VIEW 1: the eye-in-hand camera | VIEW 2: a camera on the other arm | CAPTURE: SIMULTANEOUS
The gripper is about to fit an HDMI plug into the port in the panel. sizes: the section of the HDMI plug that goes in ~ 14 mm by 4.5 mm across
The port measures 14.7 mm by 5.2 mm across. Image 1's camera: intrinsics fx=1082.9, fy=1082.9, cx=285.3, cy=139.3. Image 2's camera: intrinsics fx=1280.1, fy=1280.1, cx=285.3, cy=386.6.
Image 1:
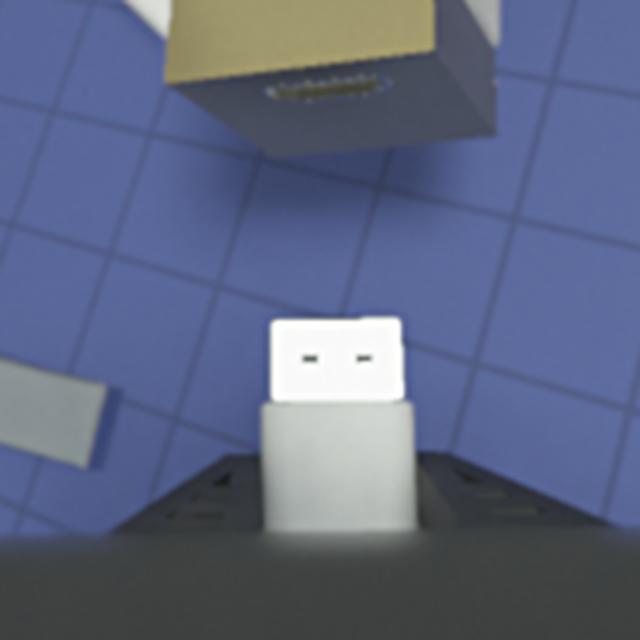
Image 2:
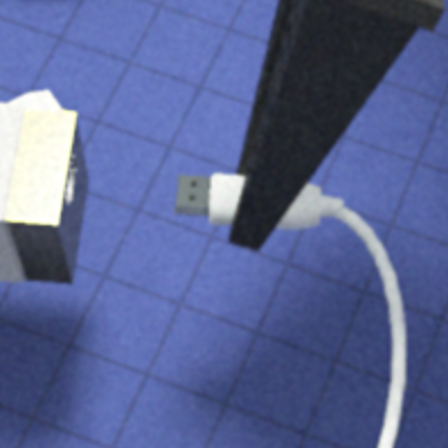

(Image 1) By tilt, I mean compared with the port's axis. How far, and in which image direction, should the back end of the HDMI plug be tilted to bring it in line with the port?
2.4° to the left
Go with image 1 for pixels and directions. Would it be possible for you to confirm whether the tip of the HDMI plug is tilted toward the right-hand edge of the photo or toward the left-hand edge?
It is tilted toward the left-hand edge.
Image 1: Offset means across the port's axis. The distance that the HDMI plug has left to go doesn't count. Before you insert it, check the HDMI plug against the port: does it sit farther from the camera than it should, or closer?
Farther
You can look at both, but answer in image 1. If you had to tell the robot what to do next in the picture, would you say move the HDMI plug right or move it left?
I'd say move it left.
